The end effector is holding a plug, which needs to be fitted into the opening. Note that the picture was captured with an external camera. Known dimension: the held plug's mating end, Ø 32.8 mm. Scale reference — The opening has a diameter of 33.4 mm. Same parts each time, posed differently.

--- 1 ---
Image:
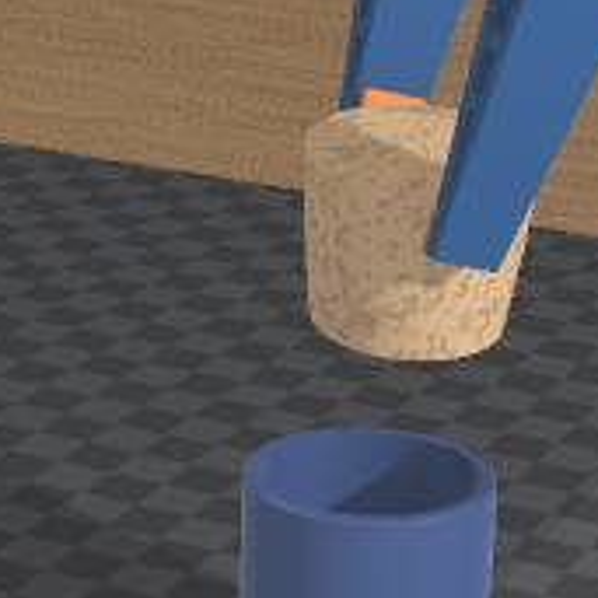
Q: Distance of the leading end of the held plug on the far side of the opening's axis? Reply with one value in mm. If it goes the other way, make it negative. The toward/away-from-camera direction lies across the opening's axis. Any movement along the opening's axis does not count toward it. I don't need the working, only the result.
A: 11.6

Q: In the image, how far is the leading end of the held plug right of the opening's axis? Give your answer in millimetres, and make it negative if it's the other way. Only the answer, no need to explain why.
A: 4.4

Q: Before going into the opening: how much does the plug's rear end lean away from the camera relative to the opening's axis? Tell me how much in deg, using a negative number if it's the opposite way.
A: -7
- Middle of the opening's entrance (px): [369, 472]

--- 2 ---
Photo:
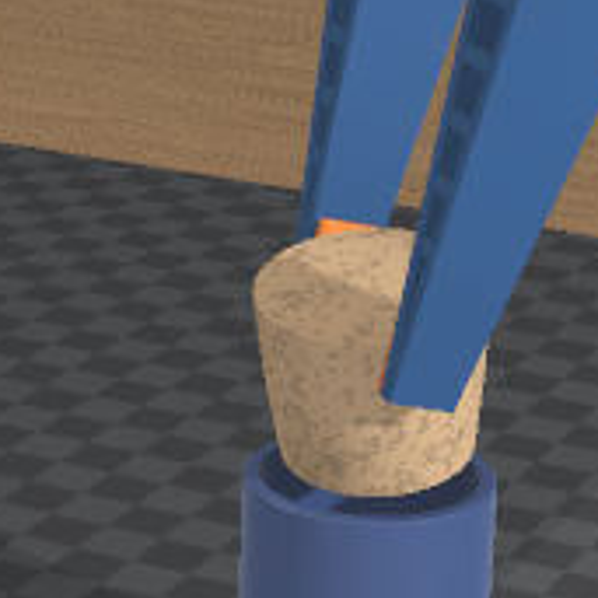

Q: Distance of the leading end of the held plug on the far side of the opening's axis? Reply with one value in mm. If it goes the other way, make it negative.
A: 3.3

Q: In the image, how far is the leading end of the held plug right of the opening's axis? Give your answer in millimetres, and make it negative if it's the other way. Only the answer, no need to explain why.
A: 0.9

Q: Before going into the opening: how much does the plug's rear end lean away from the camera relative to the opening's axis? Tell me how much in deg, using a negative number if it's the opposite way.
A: -11
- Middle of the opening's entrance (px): [369, 472]

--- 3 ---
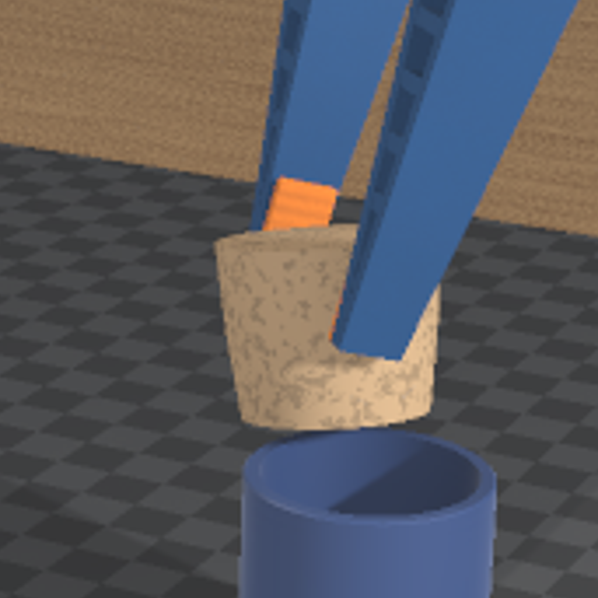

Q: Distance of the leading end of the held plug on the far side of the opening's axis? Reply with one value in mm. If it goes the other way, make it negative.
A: 16.1

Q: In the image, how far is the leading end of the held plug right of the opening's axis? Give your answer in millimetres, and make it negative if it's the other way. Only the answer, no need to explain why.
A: -5.5

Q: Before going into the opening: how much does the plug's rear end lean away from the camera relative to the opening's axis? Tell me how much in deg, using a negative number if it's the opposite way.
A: 11
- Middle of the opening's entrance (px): [369, 472]

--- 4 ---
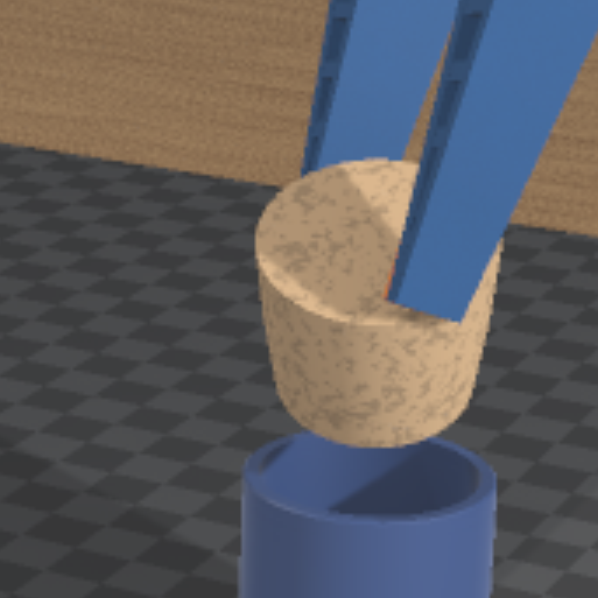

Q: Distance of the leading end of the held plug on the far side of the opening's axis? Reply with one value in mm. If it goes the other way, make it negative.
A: -0.3

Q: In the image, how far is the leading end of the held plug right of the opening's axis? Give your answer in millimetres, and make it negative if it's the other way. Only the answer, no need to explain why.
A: 0.1

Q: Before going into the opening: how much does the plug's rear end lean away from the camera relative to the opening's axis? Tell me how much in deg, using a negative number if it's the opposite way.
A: -25
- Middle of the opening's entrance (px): [369, 472]

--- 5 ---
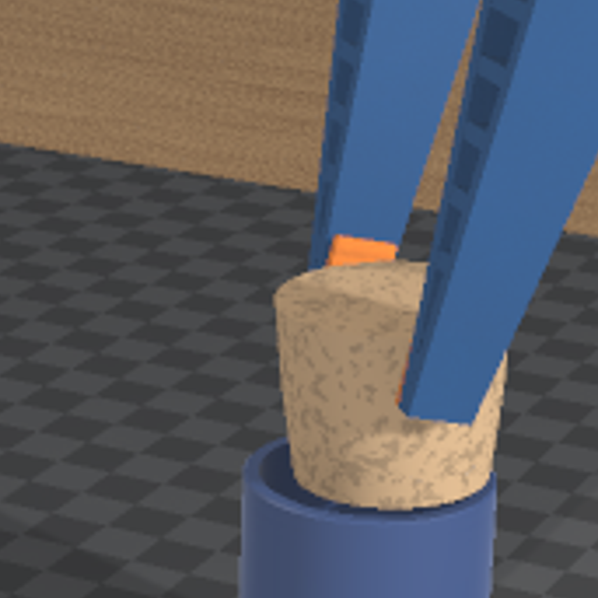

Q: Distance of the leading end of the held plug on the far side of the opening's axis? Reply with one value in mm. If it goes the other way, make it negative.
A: -0.4

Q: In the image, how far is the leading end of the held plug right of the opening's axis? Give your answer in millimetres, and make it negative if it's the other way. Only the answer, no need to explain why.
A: 3.3

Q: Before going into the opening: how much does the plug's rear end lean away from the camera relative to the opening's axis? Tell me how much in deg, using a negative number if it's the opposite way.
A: 0
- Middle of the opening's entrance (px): [369, 472]

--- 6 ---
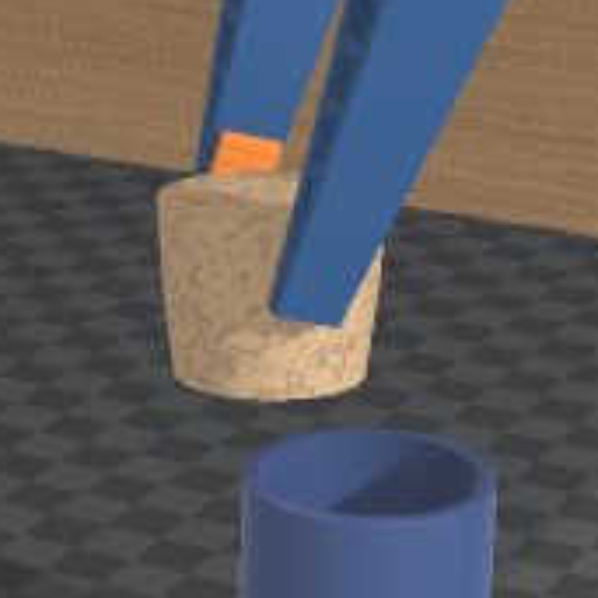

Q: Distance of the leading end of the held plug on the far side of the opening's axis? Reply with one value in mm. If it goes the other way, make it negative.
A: 11.1

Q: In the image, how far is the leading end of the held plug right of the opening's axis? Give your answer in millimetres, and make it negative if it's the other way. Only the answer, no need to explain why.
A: -15.8

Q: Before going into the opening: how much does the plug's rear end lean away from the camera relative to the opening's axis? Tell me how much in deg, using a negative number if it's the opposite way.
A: 3
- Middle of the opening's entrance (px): [369, 472]

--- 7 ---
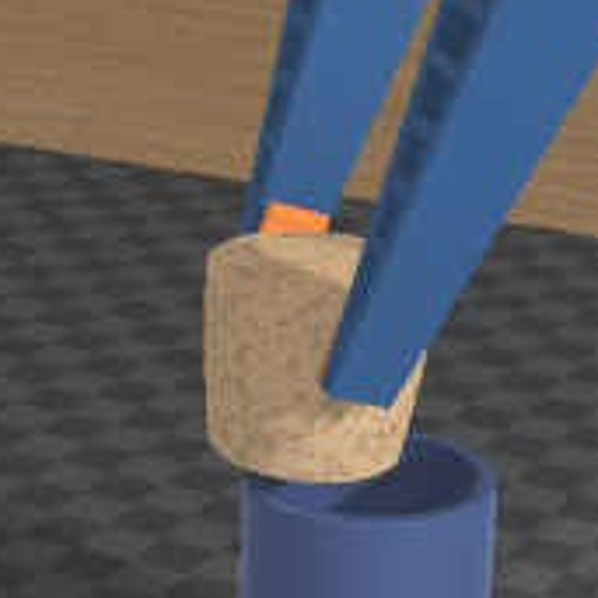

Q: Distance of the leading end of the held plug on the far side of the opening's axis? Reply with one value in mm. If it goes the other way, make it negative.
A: 2.8

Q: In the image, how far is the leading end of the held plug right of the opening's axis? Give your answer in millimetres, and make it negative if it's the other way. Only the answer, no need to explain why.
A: -10.0

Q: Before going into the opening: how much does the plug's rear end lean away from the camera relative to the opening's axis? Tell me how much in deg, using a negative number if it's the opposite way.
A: -2
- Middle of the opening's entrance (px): [369, 472]

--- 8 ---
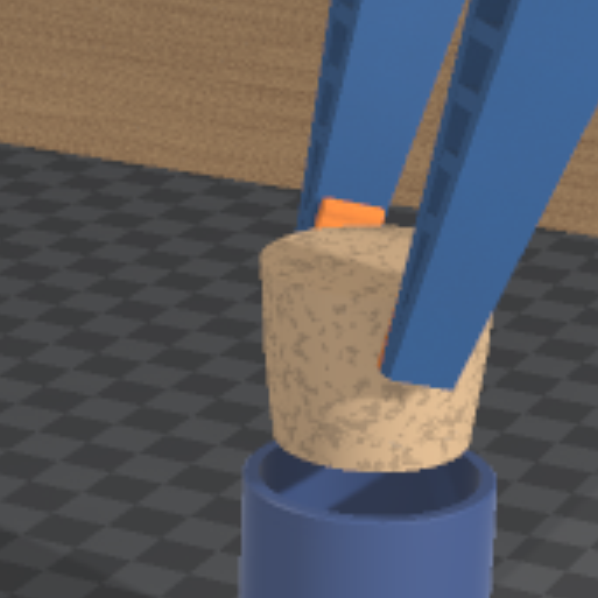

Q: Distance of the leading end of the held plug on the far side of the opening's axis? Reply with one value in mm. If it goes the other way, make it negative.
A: 0.0

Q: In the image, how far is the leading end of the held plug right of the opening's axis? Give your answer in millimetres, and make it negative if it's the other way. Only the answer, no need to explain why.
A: 0.0

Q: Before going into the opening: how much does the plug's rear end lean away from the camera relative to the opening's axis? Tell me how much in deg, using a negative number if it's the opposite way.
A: 0
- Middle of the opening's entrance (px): [369, 472]
